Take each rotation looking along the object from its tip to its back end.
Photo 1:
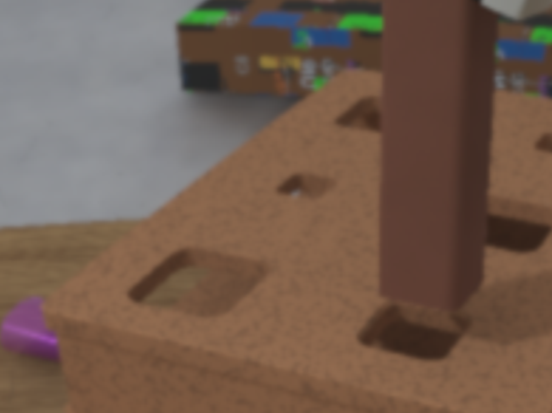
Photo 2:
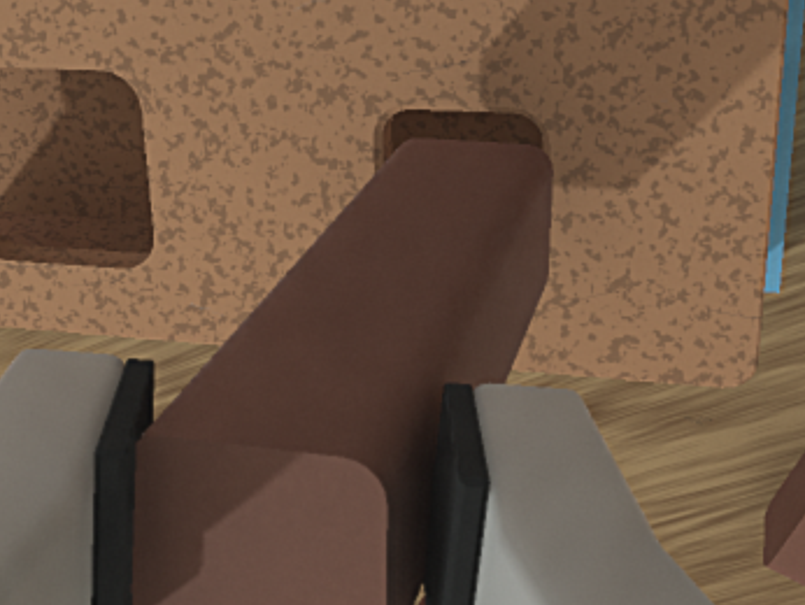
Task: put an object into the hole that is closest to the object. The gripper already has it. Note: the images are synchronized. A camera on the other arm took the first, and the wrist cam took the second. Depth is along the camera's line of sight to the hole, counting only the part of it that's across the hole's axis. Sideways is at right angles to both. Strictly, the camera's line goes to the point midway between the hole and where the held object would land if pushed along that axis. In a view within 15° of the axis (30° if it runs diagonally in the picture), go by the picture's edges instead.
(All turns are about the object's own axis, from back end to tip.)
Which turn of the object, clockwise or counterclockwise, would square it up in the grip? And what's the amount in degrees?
counterclockwise, 5.1°

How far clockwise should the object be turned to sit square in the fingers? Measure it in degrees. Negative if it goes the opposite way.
-5.1

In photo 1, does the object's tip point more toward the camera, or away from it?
away

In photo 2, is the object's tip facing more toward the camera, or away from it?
away
